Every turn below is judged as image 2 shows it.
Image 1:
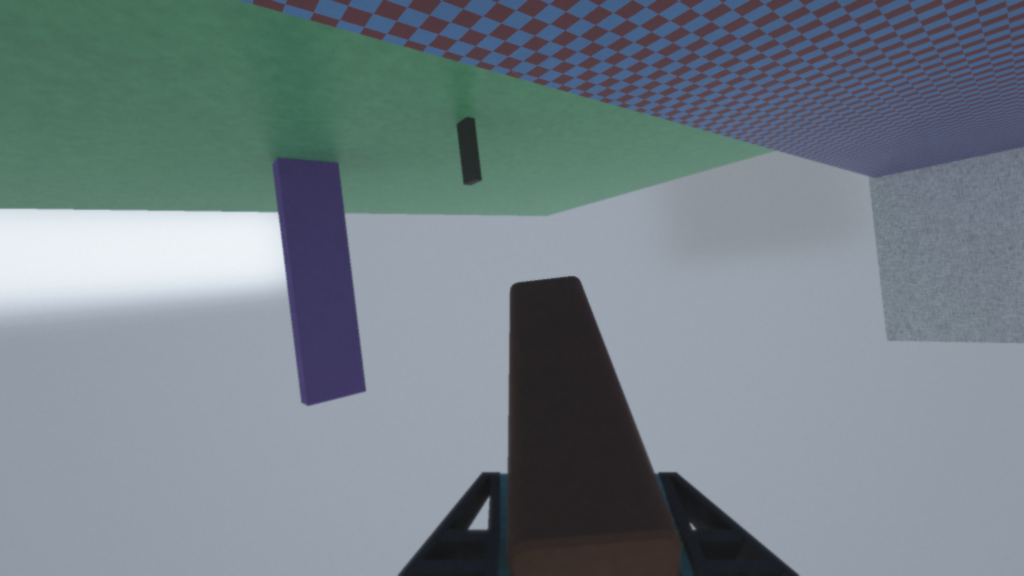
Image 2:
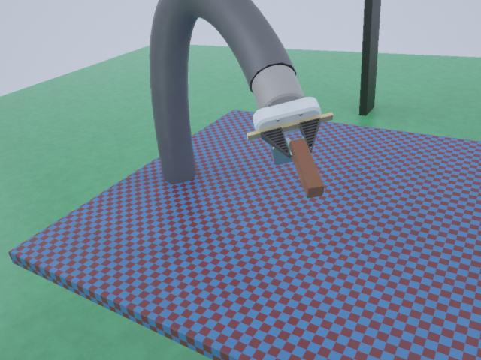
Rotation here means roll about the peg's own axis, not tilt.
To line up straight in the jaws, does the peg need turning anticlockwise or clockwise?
anticlockwise
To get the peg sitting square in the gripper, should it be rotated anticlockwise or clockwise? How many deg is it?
anticlockwise, 7.3 deg
